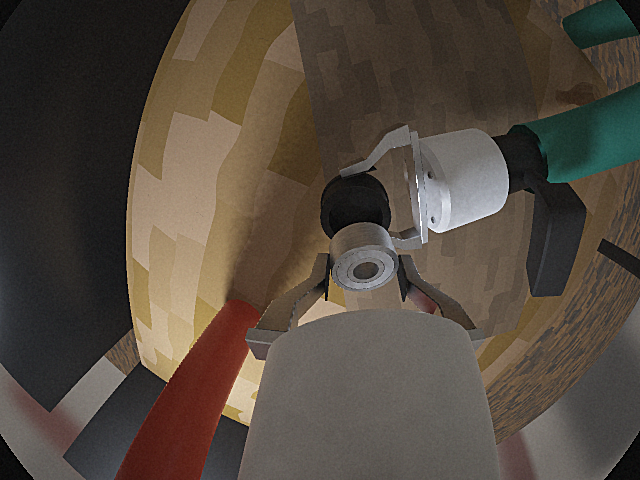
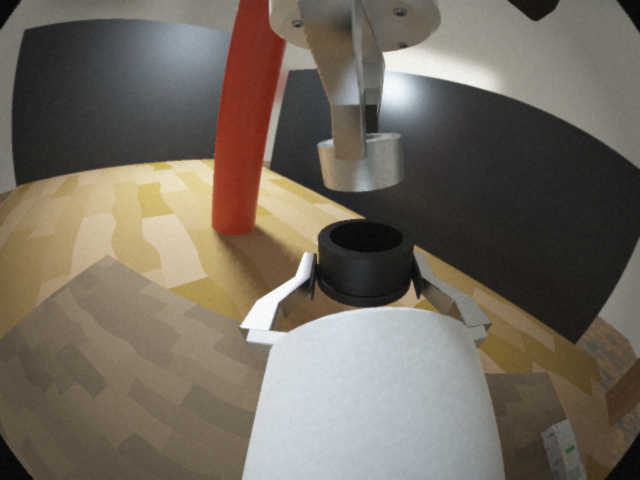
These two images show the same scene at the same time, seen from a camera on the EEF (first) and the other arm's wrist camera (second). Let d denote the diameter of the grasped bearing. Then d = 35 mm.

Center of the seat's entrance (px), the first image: (355, 219)
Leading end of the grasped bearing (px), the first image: (360, 247)
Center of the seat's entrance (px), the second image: (366, 234)
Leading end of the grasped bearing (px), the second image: (364, 177)
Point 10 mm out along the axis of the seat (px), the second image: (367, 215)
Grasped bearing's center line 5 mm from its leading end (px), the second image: (362, 166)
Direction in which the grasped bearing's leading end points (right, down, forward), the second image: [0.17, 0.87, 0.47]
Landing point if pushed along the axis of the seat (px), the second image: (362, 235)
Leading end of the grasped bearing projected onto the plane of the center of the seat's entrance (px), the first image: (358, 221)
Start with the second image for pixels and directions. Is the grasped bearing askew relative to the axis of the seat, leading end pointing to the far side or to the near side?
Far side
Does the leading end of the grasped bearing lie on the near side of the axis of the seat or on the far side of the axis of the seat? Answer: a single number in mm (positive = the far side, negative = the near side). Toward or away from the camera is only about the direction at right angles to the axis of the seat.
-1.3
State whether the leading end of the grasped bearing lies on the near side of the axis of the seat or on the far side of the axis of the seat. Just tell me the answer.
Near side
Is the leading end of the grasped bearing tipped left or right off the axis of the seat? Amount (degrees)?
Right, 6.6 degrees
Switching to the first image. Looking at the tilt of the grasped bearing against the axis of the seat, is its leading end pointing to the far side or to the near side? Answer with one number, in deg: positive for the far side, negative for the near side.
-6.4
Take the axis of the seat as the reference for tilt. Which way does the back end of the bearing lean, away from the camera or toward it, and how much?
Away from the camera, 6.4 degrees.
